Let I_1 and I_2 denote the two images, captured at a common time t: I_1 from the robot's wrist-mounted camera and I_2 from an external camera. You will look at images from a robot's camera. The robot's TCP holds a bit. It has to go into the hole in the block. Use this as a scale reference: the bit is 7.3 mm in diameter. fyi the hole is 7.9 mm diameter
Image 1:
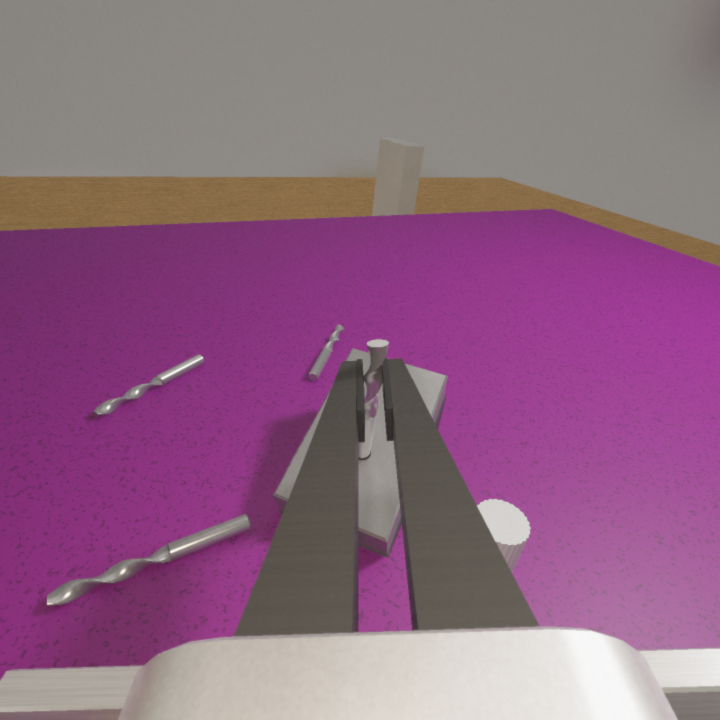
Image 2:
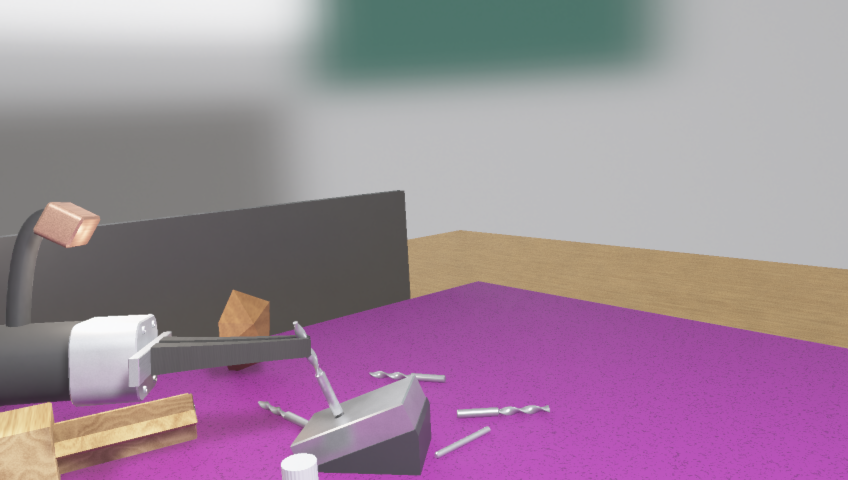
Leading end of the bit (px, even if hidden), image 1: [362, 451]
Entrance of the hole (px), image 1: [362, 452]
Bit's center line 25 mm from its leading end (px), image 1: [366, 423]
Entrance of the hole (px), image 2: [339, 415]
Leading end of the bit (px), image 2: [338, 413]
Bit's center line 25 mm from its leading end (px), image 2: [324, 384]
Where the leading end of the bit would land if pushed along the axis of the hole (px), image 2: [339, 415]
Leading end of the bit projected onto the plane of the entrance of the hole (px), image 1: [362, 452]

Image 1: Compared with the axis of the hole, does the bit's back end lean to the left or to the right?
Right

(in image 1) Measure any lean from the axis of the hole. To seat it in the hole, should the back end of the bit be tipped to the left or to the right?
left

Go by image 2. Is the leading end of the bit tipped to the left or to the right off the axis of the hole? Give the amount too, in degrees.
0°
